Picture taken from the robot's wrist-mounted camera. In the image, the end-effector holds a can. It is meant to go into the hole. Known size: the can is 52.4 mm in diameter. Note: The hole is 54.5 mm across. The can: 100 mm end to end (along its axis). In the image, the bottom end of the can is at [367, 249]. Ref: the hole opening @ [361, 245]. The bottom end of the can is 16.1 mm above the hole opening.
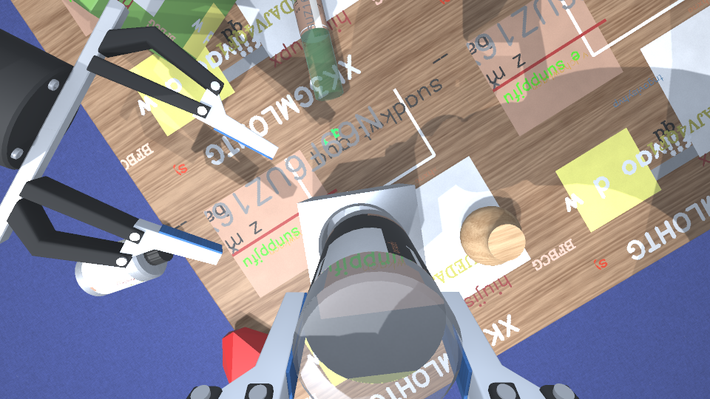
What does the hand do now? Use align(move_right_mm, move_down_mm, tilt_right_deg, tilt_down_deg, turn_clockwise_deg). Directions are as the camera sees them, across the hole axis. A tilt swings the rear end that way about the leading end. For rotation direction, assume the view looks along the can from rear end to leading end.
align(-3.7, 1.3, 0, -5, 0)
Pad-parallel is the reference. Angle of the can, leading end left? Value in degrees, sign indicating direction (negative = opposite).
-1
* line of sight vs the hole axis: 13 degrees
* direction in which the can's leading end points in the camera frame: [0.01, -0.16, 0.99]
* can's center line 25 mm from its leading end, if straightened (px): [369, 260]
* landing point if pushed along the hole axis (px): [366, 244]
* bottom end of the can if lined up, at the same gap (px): [361, 251]
